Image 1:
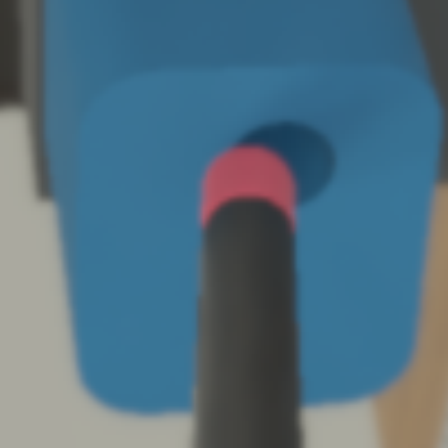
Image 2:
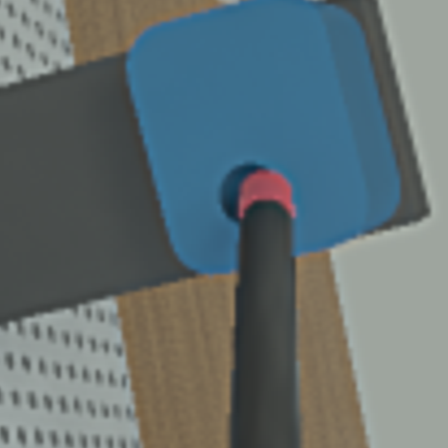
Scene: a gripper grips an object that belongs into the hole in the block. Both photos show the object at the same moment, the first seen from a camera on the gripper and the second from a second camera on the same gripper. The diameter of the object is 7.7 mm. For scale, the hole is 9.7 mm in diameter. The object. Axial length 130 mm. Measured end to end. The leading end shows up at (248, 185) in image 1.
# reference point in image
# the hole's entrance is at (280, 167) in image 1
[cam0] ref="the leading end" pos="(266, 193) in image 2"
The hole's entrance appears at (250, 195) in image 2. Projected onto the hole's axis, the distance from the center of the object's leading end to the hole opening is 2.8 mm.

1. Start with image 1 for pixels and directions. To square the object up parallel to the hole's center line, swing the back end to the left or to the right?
Right
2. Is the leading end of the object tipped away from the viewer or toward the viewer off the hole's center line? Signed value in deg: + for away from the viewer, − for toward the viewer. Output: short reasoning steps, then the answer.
Leading end at (248, 185)
30 mm back along its center line: (248, 316)
If it were straight, that would be at (299, 420)
The difference has a component of 97.3 px toward the viewer
At about 9.64 px/mm, that's 97.3 / 9.64 = 10.1 mm
Its back end leans asin(10.1 / 30) = 20° that way, so its leading end points away from the viewer
Answer: 20
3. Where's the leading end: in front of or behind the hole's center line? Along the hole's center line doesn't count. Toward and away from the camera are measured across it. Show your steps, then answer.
Image 1: leading end at (248, 185), hole at (280, 167)
Image 2: leading end at (266, 193), hole at (250, 195)
Let g be the gap along the axis, d the offset away from image 1's camera, and s the offset to the right in image 1
s ≈ -3.0 mm
In image 1 it looks 0.9 mm out along the axis: 0.62 g + 0.79 d + 0.01 s = 0.9
In image 2 it looks 0.3 mm across the axis (down is positive): -0.98 d + 0.22 s = 0.3
Solving: g = 2.7 mm, d = -1.0 mm
Answer: In front
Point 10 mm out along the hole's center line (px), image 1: (297, 238)
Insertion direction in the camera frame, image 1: [-0.19, -0.65, 0.74]
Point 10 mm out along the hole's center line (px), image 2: (233, 199)
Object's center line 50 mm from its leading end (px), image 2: (265, 329)
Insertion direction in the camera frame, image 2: [0.15, -0.12, 0.98]
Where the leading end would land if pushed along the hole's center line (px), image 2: (270, 192)
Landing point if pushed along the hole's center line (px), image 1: (244, 166)
